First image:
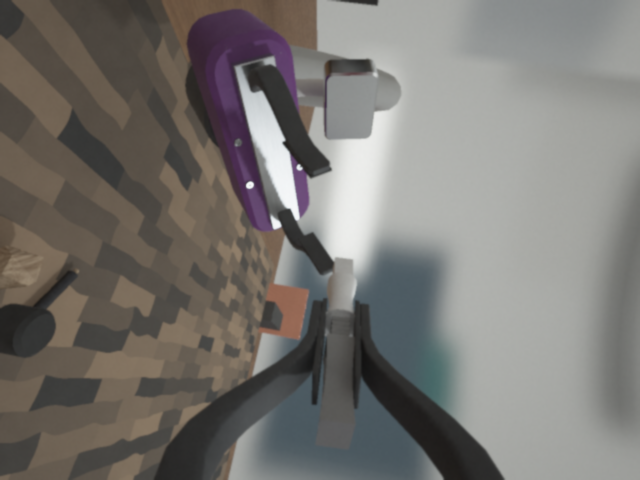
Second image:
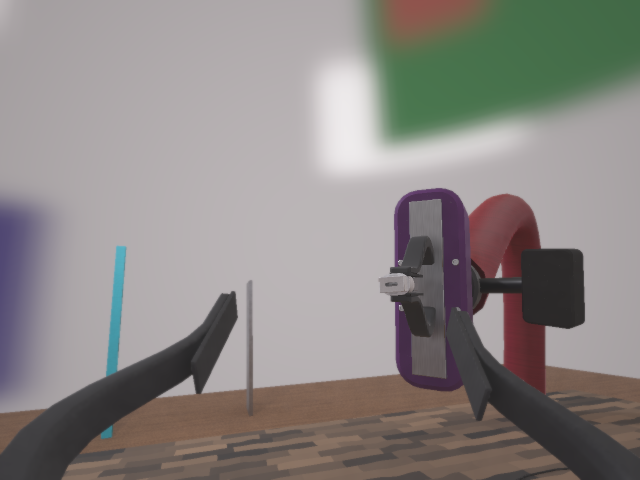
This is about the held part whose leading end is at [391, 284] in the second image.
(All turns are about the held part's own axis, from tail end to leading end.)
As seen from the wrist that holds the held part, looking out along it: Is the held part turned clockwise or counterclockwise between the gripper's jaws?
clockwise
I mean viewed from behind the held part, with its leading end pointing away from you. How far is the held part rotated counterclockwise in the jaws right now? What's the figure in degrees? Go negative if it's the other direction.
-5
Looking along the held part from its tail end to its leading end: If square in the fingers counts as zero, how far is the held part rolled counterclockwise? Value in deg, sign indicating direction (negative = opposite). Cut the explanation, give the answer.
-5
